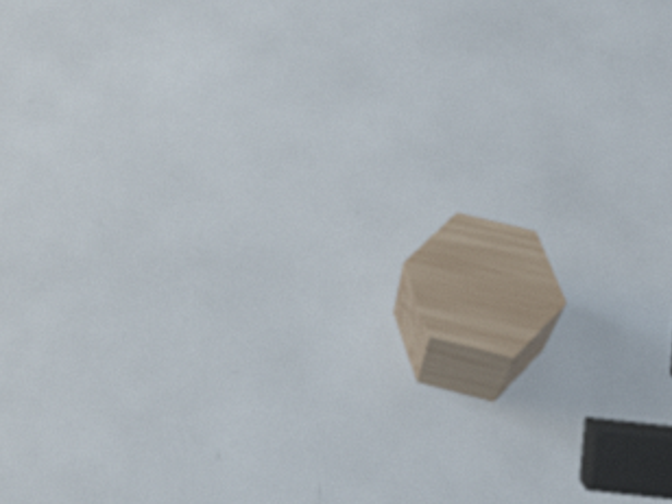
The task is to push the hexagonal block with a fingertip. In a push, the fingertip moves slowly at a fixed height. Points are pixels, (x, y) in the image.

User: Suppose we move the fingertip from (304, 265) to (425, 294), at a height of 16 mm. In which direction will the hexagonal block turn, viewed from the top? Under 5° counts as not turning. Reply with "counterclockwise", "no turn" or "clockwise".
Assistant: no turn
